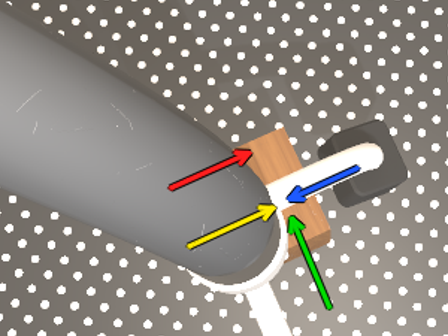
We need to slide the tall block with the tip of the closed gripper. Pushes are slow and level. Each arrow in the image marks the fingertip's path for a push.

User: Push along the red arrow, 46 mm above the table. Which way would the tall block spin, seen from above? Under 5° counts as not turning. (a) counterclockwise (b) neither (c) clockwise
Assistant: c
